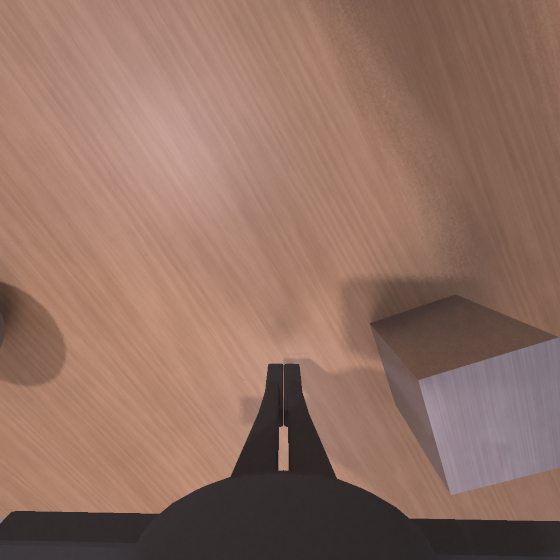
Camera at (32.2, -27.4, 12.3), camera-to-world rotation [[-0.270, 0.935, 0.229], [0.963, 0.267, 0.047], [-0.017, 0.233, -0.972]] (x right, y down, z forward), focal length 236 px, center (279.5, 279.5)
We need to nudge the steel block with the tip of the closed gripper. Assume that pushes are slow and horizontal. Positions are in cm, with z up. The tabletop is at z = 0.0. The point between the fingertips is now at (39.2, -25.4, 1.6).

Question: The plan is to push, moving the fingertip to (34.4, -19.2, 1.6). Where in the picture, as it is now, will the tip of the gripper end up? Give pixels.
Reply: (436, 317)

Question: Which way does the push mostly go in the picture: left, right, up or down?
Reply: right

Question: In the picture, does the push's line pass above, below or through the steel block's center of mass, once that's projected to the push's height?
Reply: Above it

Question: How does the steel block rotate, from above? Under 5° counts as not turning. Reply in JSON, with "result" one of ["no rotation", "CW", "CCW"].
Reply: {"result": "CW"}

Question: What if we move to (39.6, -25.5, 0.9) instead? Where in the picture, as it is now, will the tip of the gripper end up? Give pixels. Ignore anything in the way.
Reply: (281, 367)

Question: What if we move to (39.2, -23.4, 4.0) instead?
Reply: (330, 417)

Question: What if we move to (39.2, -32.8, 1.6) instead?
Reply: (142, 333)
